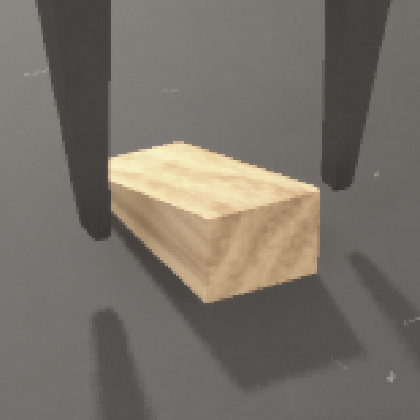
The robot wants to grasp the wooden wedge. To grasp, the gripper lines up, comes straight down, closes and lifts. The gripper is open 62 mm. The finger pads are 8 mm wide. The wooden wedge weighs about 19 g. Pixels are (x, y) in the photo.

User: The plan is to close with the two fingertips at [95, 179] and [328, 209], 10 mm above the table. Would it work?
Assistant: No.
